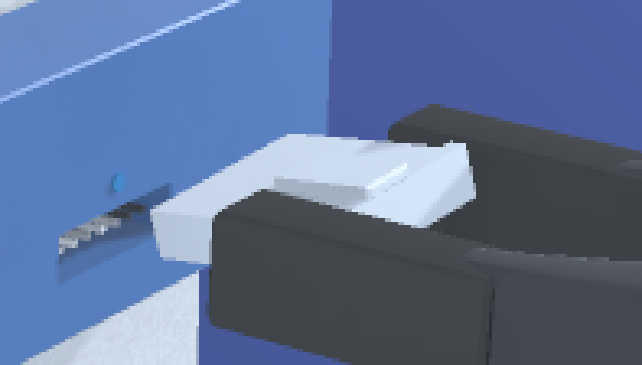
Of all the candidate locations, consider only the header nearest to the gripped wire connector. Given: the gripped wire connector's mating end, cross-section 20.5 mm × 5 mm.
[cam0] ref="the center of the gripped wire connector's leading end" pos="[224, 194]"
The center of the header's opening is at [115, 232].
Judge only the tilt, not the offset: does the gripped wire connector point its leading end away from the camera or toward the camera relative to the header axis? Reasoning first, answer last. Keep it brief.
If it were straight, the gripped wire connector would be seen about 60° from end-on
It's seen about 46° from end-on
Its rear end leans 60 - 46 = 14° toward the camera, so its leading end points away from the camera
=> away

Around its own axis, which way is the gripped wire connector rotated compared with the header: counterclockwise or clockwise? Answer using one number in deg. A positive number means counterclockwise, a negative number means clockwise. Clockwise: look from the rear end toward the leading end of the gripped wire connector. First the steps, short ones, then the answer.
Across its leading end, its midline runs from [218, 170] to [229, 217]
Matched to the header, that would run from [221, 169] to [226, 218]
So it's rolled about 9° counterclockwise
=> 9

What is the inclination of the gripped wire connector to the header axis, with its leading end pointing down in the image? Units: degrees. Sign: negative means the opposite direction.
4

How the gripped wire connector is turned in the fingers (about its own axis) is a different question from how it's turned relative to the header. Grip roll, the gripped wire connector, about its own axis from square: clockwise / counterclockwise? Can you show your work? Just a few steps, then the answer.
Across its leading end, its midline runs from [218, 170] to [229, 217]
Square in the fingers, that would run from [221, 169] to [227, 218]
So it's rolled about 8° counterclockwise
=> counterclockwise
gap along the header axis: 12.3 mm
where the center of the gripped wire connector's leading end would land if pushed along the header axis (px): [120, 171]
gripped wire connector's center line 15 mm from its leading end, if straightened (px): [356, 223]
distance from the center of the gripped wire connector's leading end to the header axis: 6.4 mm
